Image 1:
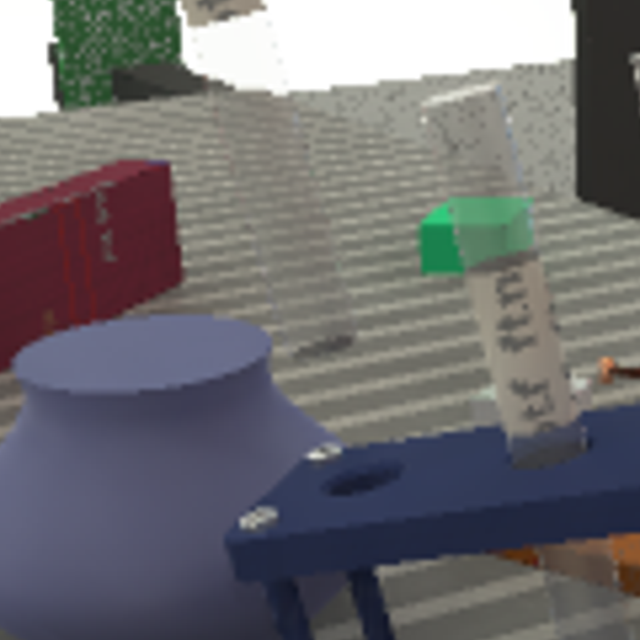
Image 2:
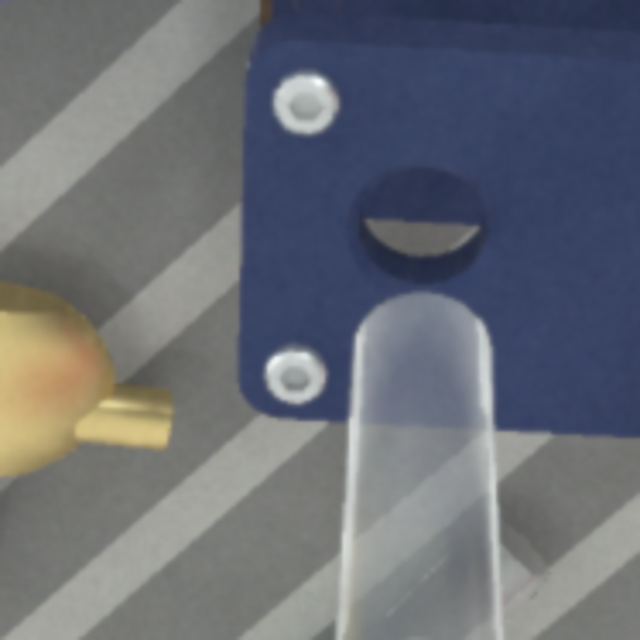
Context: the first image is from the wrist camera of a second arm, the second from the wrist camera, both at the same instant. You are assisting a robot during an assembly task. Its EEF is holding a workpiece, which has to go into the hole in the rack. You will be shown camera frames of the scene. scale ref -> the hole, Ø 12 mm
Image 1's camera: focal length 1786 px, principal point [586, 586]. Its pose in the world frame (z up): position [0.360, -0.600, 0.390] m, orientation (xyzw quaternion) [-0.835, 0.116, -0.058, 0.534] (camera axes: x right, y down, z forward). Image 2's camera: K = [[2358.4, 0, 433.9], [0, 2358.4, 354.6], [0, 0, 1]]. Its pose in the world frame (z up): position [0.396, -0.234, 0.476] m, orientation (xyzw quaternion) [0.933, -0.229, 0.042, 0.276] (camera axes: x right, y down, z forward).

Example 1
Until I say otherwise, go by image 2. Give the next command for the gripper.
It's lined up and straight, so push it straight in.
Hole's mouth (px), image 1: [362, 478]
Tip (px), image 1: [324, 347]
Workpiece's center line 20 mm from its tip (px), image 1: [286, 218]
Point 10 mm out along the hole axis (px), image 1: [345, 418]
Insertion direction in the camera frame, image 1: [0.22, 0.90, 0.37]
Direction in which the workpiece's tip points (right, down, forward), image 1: [0.22, 0.90, 0.37]
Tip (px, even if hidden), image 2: [422, 347]
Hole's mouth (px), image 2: [423, 231]
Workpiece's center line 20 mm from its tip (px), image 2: [421, 476]
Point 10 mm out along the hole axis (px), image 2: [423, 282]
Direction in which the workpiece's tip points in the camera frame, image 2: [0.00, -0.49, 0.87]
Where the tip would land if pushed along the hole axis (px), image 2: [423, 231]
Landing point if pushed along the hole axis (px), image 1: [362, 478]
